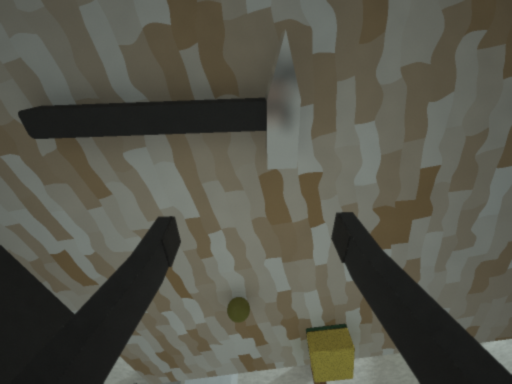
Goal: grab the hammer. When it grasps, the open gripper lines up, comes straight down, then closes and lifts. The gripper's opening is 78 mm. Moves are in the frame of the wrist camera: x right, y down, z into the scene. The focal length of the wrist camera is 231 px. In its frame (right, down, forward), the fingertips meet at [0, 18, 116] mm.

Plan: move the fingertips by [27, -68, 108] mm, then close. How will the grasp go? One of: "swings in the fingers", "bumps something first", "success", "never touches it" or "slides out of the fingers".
success
